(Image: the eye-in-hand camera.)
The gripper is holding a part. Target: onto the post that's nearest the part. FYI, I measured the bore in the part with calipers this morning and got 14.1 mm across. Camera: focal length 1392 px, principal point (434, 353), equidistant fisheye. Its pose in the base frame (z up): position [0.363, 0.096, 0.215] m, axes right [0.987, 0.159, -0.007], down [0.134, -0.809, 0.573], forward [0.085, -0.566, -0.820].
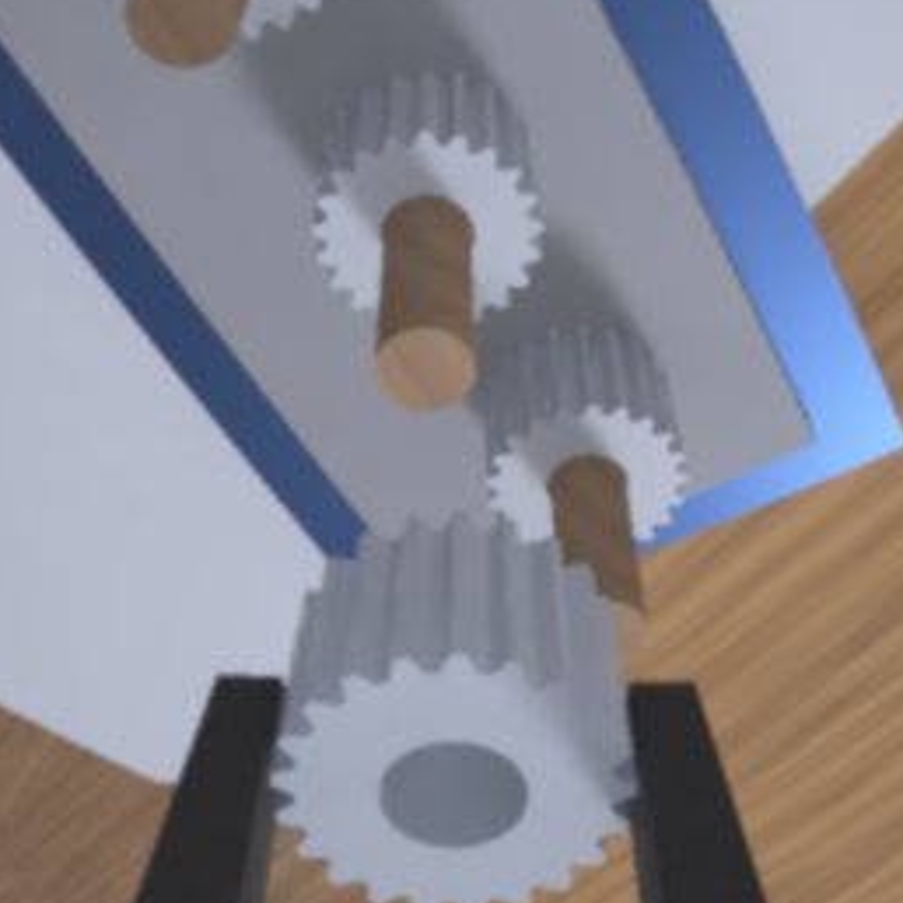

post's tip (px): (424, 370)
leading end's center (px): (456, 646)
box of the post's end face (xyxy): [374, 328, 476, 411]
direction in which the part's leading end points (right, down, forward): [0.02, -0.43, 0.90]
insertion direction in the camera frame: [0.01, -0.57, 0.82]
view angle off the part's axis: 38°
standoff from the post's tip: 42.4 mm
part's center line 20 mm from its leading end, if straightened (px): (456, 795)
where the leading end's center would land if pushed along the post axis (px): (454, 407)

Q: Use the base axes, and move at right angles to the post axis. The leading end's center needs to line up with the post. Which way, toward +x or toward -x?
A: -x

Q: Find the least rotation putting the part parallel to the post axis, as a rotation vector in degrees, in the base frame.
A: [9, 2, 0]

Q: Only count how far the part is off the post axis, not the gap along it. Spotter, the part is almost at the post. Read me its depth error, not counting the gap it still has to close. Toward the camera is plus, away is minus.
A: -5.8 mm

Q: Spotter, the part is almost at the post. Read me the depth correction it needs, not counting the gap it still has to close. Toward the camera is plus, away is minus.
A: +5.8 mm

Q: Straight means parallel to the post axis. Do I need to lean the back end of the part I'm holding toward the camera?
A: No.

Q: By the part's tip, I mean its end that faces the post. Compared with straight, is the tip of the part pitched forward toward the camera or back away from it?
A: The tip is pitched back away from the camera.

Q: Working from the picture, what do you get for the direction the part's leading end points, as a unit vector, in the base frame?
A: [0.04, -0.16, -0.99]
